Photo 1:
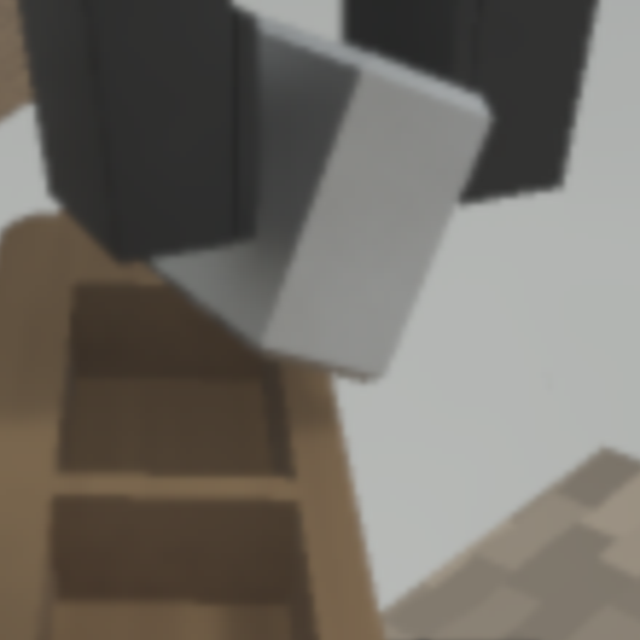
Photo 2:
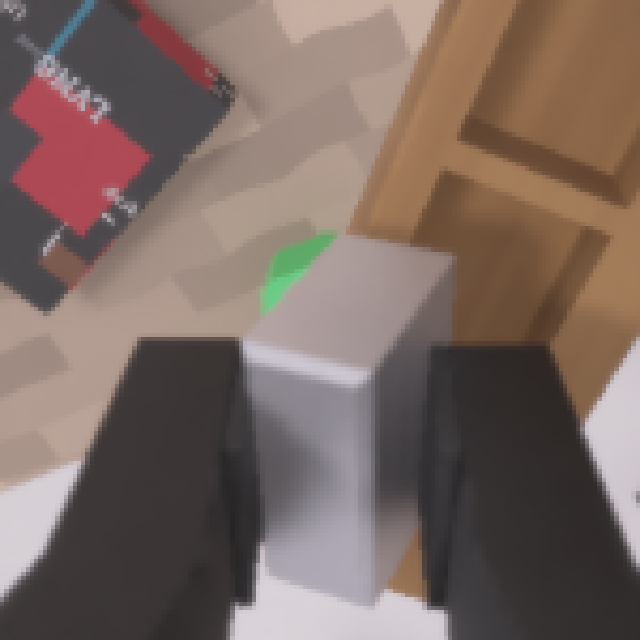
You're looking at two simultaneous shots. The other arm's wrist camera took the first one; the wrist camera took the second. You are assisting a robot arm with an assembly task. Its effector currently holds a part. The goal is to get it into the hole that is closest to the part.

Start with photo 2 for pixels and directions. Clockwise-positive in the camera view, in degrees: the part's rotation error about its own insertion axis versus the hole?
-21°

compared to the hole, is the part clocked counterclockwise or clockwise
counterclockwise

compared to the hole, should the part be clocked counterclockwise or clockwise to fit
clockwise

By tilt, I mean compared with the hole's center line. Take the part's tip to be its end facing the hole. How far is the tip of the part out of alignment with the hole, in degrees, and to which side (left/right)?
21 degrees, right

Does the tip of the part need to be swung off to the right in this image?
No.

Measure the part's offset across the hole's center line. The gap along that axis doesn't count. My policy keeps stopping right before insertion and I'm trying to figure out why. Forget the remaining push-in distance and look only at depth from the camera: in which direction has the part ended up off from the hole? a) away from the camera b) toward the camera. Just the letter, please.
b

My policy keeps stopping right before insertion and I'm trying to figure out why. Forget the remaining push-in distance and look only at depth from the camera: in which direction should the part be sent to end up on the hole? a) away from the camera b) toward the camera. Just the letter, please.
a

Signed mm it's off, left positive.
5.8 mm

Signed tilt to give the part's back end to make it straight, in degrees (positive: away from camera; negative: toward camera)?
-5°

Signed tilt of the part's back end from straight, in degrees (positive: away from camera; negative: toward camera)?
+5°

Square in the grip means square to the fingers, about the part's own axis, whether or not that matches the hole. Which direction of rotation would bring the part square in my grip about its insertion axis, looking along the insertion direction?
Clockwise

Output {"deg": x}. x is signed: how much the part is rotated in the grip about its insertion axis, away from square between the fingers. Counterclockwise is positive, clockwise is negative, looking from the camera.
{"deg": 2}

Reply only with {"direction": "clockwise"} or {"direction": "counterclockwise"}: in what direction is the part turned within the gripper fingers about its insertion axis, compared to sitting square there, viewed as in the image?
{"direction": "counterclockwise"}
